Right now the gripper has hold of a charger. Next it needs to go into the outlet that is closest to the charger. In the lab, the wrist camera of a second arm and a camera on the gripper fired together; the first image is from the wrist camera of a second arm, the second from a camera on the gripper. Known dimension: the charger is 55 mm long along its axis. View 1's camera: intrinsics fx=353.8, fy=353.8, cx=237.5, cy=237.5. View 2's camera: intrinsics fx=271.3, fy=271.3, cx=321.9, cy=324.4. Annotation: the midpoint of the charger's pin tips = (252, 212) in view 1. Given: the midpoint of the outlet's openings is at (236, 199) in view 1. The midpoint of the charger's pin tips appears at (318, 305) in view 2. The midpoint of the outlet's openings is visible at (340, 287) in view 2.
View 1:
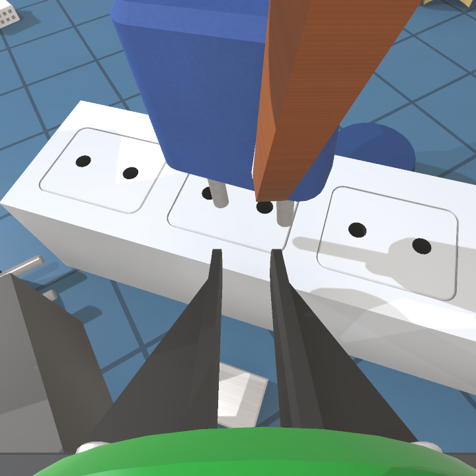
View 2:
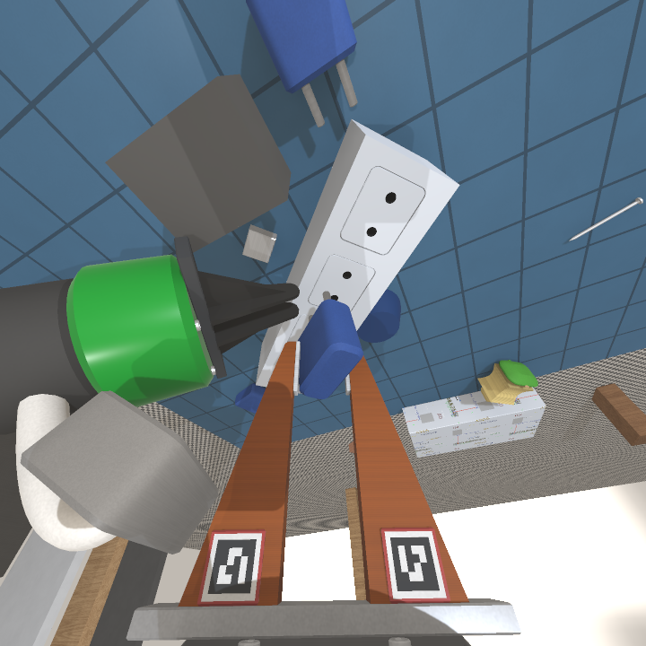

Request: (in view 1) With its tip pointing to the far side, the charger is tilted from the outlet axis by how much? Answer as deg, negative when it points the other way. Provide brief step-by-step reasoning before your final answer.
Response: If it were straight, the charger would be seen about 34° from end-on
It's seen about 37° from end-on
Its tail end leans 37 - 34 = 3° to the far side, so its tip points to the near side
=> -3
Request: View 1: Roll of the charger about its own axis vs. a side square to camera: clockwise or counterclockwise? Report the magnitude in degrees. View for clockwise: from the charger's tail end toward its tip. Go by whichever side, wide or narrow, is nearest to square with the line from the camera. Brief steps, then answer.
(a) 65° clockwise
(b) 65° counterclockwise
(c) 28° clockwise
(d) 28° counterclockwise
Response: Across its tip, its midline runs from (214, 201) to (292, 223)
Square to the camera, that would run from (210, 217) to (294, 207)
So it's rolled about 28° clockwise
=> c
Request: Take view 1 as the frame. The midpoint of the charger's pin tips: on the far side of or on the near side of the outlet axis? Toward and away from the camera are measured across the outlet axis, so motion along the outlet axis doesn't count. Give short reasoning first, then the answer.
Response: View 1: tip at (252, 212), outlet at (236, 199)
View 2: tip at (318, 305), outlet at (340, 287)
Let g be the gap along the axis, d the offset away from view 1's camera, and s the offset to the right in view 1
s ≈ 4.5 mm
In view 1 it looks -3.7 mm out along the axis: 0.58 g + 0.81 d - 0.03 s = -3.7
In view 2 it looks -14.7 mm across the axis (right is positive): 0.97 d - 0.24 s = -14.7
Solving: g = 13.5 mm, d = -14.0 mm
=> Near side
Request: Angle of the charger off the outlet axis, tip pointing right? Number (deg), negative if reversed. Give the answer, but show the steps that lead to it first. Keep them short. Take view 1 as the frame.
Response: Tip at (252, 212)
50 mm back along its center line: (230, 22)
If it were straight, that would be at (252, 30)
The difference has a component of 21.6 px left
At about 6.42 px/mm, that's 21.6 / 6.42 = 3.4 mm
Its tail end leans asin(3.4 / 50) = 4° that way, so its tip points right
=> 4
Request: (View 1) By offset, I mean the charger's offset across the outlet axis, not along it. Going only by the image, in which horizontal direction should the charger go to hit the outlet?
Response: Leftward
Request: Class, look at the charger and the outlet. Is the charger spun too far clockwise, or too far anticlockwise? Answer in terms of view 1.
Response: clockwise
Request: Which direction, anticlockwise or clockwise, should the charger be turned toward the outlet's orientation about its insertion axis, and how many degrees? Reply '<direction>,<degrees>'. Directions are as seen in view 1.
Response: anticlockwise,5
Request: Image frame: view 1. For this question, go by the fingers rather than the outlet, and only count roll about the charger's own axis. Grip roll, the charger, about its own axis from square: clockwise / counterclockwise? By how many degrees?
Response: Clockwise, 28°
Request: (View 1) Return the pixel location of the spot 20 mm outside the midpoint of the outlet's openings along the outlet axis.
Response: (234, 157)
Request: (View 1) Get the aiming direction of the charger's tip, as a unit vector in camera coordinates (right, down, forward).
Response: [0.10, 0.54, 0.84]
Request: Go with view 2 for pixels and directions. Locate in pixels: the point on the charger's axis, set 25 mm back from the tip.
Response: (323, 333)
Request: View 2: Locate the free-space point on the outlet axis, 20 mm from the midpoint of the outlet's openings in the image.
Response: (343, 307)
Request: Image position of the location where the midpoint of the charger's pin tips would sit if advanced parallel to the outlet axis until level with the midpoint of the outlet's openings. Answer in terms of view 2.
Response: (317, 292)
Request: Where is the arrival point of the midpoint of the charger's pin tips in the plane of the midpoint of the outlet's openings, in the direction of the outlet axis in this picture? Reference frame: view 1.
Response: (252, 236)
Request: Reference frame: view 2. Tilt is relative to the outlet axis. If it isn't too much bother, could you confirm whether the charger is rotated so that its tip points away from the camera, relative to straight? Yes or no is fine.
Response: Yes
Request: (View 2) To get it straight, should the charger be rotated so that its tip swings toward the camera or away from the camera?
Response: Toward the camera
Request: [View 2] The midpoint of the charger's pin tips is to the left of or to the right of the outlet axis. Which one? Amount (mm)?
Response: Left, 14.5 mm
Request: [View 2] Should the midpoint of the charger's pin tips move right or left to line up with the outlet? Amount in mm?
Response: Right, 14.5 mm
